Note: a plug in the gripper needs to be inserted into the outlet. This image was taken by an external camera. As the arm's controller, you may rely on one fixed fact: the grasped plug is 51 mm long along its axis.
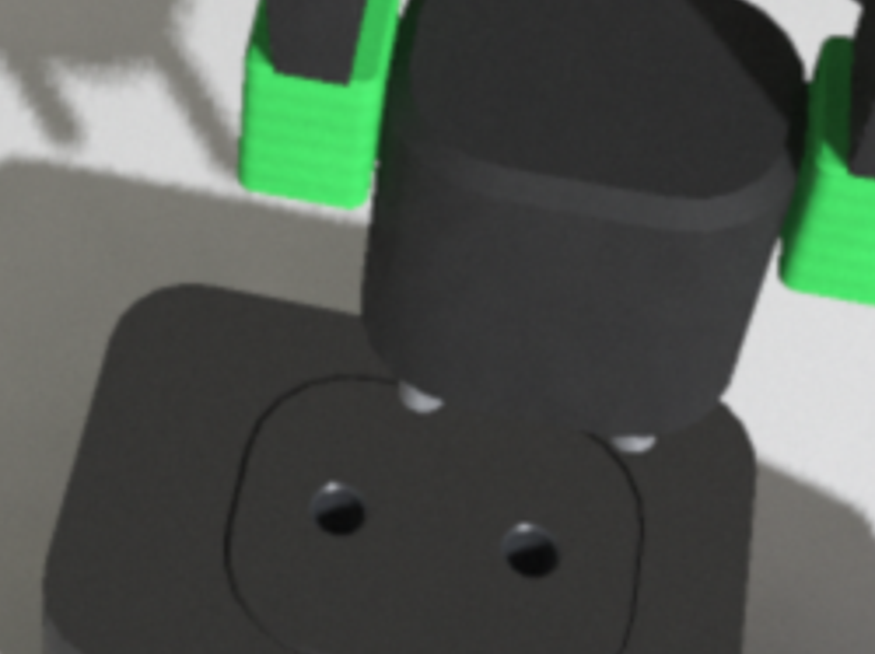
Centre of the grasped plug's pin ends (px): (525, 413)
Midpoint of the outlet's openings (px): (434, 530)
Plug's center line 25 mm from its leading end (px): (558, 260)
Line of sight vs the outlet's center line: 30°
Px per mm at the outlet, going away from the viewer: 9.1
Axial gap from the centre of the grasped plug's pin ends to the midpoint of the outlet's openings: 24 mm
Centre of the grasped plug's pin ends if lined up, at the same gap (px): (458, 399)
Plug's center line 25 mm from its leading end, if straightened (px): (559, 254)
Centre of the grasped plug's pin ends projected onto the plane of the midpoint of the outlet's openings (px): (496, 543)
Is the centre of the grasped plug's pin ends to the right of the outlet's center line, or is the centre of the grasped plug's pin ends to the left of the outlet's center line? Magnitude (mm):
Right, 6 mm
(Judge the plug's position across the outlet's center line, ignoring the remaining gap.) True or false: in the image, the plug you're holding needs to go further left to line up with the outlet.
True
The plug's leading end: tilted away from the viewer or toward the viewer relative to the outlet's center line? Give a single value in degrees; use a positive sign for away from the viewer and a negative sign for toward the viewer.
1
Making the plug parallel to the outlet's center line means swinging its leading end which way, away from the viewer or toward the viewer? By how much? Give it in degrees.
Toward, 1°
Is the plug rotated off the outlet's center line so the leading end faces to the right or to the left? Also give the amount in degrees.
0°
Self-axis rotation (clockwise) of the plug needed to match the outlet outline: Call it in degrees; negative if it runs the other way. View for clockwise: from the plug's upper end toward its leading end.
1
